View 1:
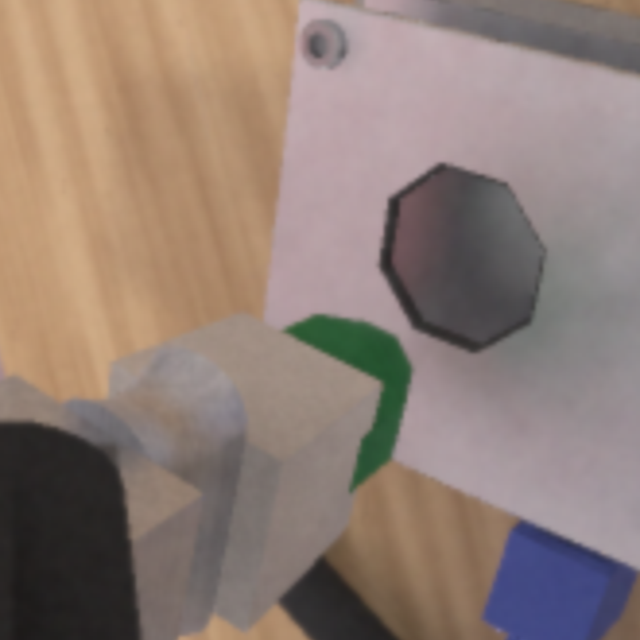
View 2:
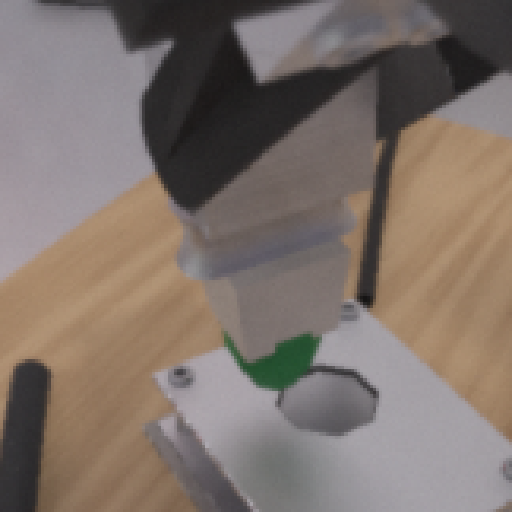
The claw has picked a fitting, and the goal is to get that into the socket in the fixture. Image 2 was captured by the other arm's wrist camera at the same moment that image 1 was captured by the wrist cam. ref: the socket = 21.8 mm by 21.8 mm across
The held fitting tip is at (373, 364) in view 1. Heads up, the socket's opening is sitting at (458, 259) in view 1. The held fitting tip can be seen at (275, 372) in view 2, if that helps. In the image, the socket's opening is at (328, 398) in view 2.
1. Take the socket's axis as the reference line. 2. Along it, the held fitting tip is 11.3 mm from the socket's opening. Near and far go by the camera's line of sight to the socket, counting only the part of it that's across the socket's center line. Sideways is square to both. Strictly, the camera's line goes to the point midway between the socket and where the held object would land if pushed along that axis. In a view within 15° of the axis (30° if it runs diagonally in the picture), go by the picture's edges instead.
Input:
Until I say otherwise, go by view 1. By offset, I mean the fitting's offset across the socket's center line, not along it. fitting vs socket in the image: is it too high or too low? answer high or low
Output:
low
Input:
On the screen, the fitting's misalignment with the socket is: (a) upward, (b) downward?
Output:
(b) downward
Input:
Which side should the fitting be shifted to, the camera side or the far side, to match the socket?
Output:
The camera side, 11 mm.
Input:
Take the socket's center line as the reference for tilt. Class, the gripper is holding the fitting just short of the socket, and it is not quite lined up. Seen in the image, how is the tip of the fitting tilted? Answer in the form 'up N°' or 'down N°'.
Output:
up 5°
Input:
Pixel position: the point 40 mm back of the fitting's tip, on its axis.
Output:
(162, 512)
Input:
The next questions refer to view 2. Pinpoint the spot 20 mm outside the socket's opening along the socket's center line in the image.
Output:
(332, 332)
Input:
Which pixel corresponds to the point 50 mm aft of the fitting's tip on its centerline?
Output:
(265, 183)
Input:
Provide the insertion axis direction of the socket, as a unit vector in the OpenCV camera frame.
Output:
[-0.01, 0.72, 0.70]
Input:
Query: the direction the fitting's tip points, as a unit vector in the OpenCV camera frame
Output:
[0.03, 0.66, 0.75]
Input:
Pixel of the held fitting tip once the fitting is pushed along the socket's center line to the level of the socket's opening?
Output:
(275, 408)
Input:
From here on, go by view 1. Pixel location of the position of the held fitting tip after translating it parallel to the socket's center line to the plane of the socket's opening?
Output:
(420, 338)
